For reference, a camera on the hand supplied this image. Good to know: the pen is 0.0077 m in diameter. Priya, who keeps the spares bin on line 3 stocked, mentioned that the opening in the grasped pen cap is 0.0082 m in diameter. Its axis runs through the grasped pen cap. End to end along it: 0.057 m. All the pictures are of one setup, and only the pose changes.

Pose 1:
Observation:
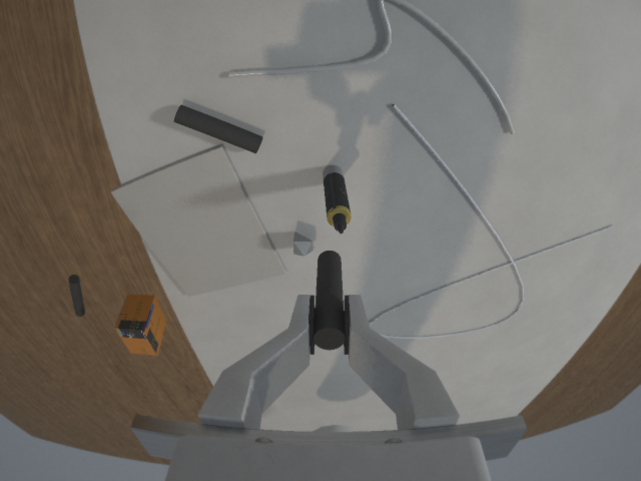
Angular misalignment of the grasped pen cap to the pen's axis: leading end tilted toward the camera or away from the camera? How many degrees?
away, 12°
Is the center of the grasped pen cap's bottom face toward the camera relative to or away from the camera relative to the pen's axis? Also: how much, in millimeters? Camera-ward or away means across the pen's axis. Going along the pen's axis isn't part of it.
away, 0.5 mm
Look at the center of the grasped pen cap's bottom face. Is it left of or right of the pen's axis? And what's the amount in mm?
left, 7.8 mm
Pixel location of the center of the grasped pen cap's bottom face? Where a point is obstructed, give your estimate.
(329, 260)
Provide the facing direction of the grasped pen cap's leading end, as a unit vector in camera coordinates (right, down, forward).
[0.02, -0.48, 0.88]

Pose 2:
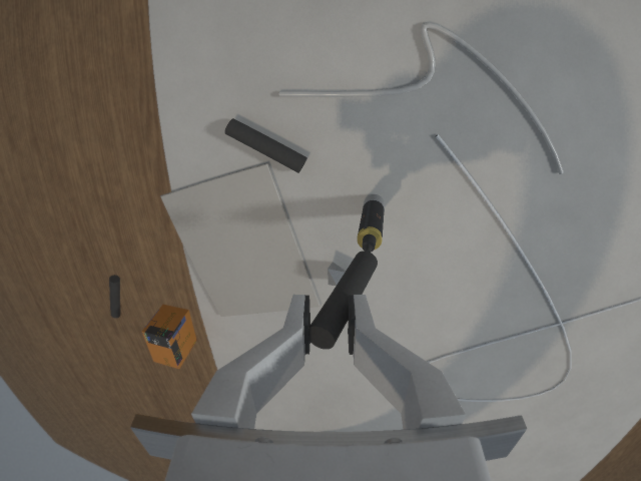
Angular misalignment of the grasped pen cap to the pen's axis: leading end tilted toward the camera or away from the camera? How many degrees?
toward, 2°
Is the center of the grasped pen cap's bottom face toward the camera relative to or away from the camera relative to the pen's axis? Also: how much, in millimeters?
toward, 1.6 mm
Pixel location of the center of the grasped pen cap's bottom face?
(366, 260)
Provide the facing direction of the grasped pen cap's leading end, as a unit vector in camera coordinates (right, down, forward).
[0.40, -0.47, 0.78]

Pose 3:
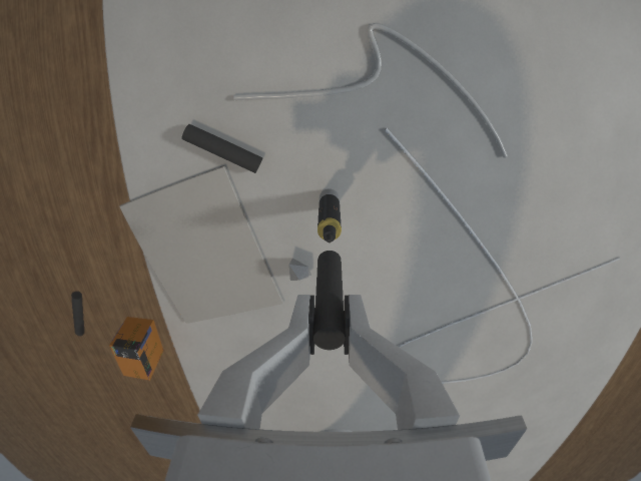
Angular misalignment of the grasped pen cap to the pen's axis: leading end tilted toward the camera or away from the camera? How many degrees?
0°
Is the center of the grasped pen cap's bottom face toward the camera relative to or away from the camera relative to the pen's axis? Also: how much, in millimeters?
0.0 mm
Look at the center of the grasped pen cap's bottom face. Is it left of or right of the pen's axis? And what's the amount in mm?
0.0 mm
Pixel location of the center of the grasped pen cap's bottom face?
(329, 260)
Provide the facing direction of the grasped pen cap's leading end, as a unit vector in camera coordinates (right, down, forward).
[0.02, -0.48, 0.88]

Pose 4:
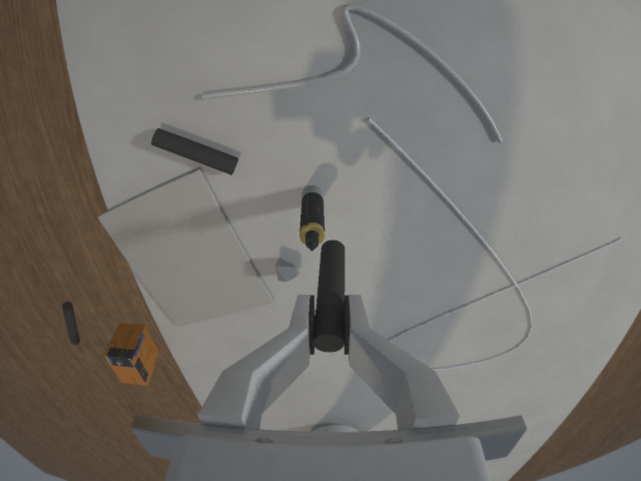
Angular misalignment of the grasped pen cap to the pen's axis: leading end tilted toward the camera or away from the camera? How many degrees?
toward, 5°
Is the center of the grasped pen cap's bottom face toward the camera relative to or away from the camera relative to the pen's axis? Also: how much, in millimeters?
toward, 4.7 mm
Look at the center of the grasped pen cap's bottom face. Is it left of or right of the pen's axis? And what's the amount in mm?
right, 10.7 mm
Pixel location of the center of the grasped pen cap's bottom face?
(333, 248)
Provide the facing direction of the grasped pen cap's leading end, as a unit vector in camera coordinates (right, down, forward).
[0.06, -0.62, 0.78]
